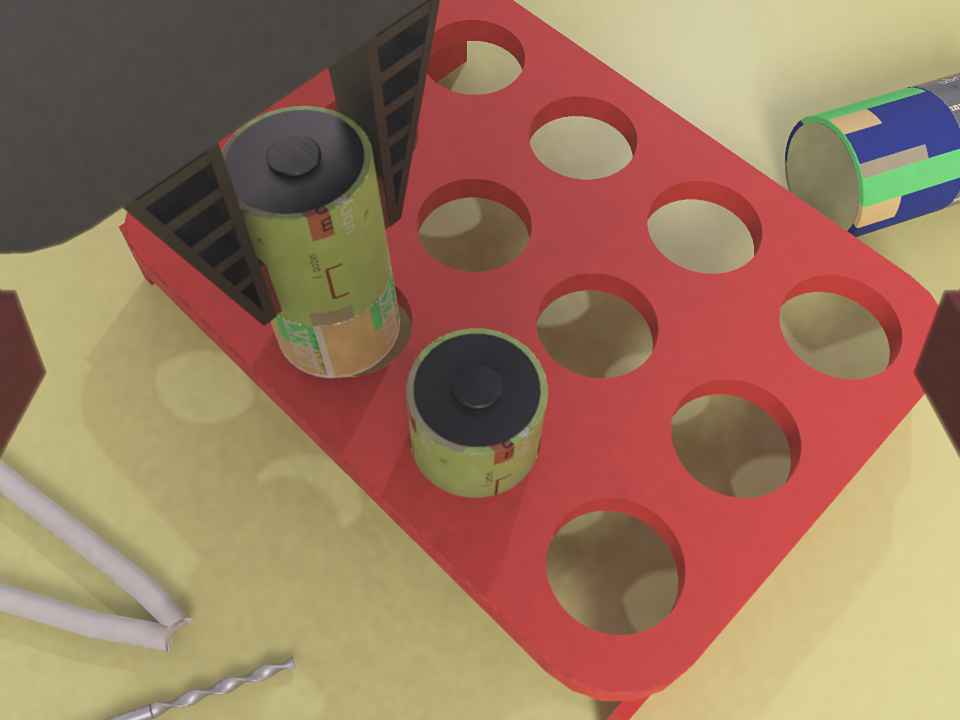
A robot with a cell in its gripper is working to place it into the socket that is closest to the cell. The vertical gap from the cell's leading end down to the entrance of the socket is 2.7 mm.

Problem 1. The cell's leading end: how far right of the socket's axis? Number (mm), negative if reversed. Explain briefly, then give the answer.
Lower end at [338, 326], socket at [351, 322]
Gap along the axis ≈ 2.7 mm
Pushed straight in, it lands at [340, 332]
Its miss has a component of 12.6 px left
Scale that way ≈ 4.7 px/mm
Offset = 12.6 / 4.7 = 2.7 mm
Final answer: -2.7

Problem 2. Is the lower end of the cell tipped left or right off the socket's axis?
Right

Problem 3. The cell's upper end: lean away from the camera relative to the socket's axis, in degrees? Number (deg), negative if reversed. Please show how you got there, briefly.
Lower end at [338, 326]
50 mm back along its center line: [294, 159]
If it were straight, that would be at [306, 171]
The difference has a component of 14.0 px farther from the camera
At about 4.64 px/mm, that's 14.0 / 4.64 = 3.0 mm
Its upper end leans asin(3.0 / 50) = 3° that way, so its lower end points closer to the camera
Final answer: 3

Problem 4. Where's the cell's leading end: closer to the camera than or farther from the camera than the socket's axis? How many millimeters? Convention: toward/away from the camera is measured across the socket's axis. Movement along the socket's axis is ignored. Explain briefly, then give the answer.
Lower end at [338, 326], socket at [351, 322]
Gap along the axis ≈ 2.7 mm
Pushed straight in, it lands at [340, 332]
Its miss has a component of 7.7 px closer to the camera
Scale that way ≈ 3.98 px/mm
Offset = 7.7 / 3.98 = 1.9 mm
Final answer: Closer, 1.9 mm

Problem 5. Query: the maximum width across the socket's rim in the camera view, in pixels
124 px

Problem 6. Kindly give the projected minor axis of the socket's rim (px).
104 px

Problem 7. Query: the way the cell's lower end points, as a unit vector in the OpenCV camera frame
[0.02, 0.53, 0.85]

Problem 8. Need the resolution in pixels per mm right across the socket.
4.7
